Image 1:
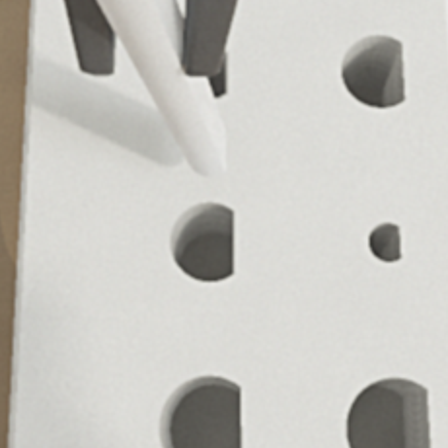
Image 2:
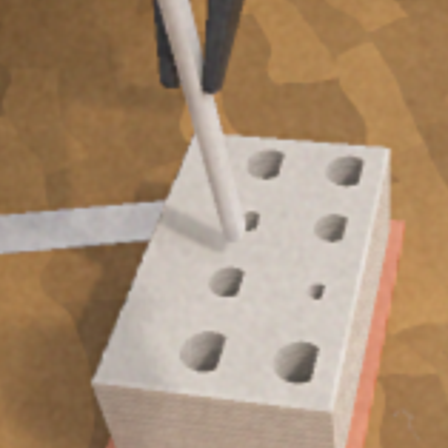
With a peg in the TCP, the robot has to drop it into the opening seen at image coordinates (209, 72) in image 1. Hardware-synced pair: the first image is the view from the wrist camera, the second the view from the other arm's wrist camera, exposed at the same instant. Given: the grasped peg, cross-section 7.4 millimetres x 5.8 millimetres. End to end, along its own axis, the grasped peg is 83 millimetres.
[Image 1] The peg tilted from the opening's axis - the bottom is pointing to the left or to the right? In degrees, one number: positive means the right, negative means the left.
+4
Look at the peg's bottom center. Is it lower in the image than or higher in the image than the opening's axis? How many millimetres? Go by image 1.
14 mm lower
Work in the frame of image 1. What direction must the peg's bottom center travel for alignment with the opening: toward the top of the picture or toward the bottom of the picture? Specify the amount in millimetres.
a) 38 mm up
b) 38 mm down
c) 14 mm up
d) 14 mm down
c
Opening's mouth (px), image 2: (249, 220)
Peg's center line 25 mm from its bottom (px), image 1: (191, 107)
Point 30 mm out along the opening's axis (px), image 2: (238, 142)
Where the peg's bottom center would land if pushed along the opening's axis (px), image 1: (212, 164)
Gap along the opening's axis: 9 mm
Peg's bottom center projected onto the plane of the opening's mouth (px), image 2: (239, 254)
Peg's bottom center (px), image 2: (236, 233)
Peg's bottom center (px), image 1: (211, 152)
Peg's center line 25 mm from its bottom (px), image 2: (218, 166)
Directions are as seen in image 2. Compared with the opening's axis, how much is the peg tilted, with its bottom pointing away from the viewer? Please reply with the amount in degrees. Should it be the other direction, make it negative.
-1
